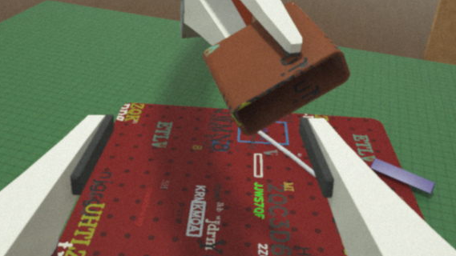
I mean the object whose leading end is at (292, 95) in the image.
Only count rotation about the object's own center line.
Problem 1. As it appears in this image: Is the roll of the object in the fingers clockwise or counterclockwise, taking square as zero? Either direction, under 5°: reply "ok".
counterclockwise
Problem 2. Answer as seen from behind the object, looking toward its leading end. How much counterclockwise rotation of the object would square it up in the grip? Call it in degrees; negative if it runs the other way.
29
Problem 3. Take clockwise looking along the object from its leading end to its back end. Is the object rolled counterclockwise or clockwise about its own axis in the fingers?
counterclockwise
